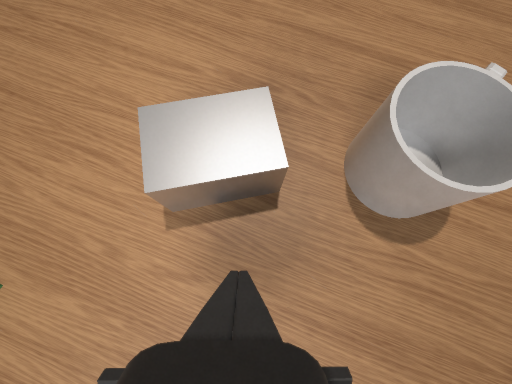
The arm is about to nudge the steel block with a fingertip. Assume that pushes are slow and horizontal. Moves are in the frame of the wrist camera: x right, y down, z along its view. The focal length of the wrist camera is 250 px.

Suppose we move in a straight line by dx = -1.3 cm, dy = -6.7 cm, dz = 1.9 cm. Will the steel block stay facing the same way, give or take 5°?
Yes.

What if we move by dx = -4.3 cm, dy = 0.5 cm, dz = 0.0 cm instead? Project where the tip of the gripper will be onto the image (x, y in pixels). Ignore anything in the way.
(179, 281)

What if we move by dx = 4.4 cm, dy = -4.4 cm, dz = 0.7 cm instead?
(297, 213)
